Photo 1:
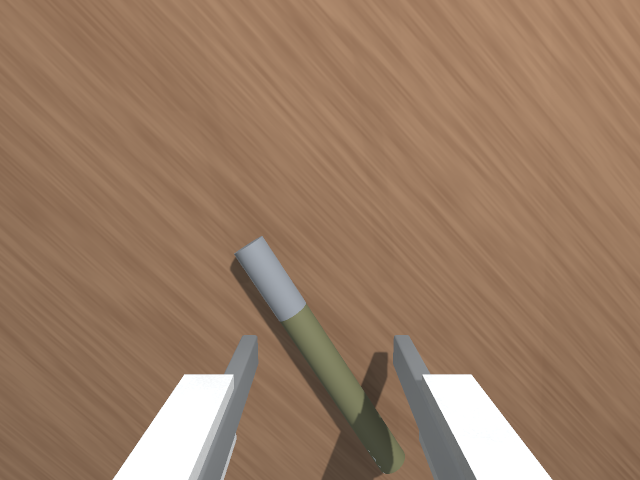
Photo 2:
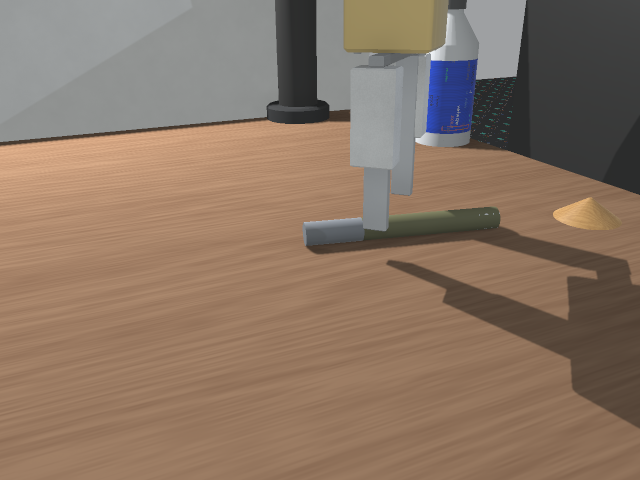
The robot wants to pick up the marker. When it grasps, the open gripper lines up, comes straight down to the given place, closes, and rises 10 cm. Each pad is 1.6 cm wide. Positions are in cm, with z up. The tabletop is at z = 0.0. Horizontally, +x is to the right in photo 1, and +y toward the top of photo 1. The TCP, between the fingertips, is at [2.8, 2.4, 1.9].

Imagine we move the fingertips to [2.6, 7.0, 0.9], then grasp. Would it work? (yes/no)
no

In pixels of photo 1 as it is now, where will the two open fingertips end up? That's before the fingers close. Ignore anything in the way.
[254, 251] and [388, 251]

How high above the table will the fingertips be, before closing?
0.9 cm
